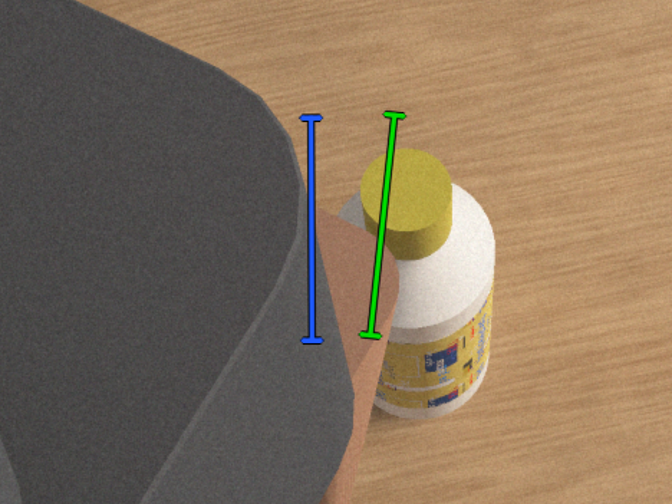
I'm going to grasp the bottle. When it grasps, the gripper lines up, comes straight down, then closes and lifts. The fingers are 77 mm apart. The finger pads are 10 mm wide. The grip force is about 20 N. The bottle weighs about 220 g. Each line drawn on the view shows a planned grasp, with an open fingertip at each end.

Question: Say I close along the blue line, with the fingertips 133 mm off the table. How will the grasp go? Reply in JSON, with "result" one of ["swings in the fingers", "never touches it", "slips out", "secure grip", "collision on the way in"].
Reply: {"result": "never touches it"}
